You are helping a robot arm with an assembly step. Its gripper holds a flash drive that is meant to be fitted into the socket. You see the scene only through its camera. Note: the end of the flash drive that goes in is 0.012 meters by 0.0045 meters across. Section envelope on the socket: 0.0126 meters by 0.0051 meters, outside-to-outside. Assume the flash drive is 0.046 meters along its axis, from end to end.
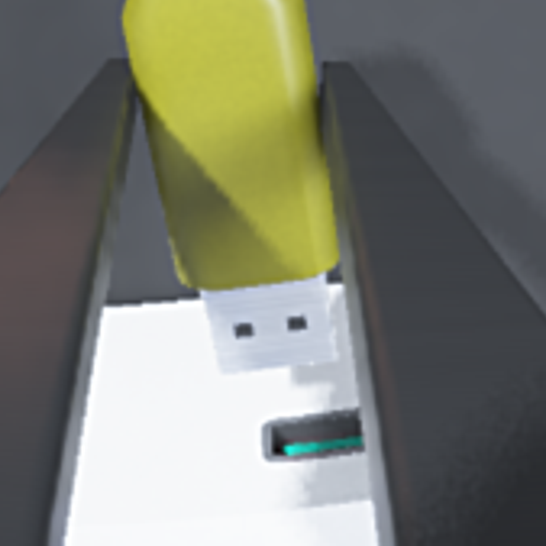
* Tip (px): (278, 357)
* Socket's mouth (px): (329, 434)
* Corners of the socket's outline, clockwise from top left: (270, 425), (385, 410), (391, 442), (272, 457)
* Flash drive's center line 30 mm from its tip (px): (230, 103)
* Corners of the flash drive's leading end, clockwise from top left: (220, 351), (334, 336), (337, 362), (219, 377)
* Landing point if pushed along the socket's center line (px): (290, 435)
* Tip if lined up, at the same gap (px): (319, 355)
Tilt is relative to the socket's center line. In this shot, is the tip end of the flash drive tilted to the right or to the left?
It's tilted to the right.
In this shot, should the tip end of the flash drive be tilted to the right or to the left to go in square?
It should be tilted to the left.
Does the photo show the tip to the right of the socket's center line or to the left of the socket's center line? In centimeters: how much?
Left, 0.42 cm
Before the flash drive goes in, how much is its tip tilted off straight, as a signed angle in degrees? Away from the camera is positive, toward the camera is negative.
-2°
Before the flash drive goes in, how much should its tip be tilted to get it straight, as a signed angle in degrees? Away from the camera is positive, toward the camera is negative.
+2°
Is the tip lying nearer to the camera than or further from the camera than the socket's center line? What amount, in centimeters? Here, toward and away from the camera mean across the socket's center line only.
Further, 0.07 cm
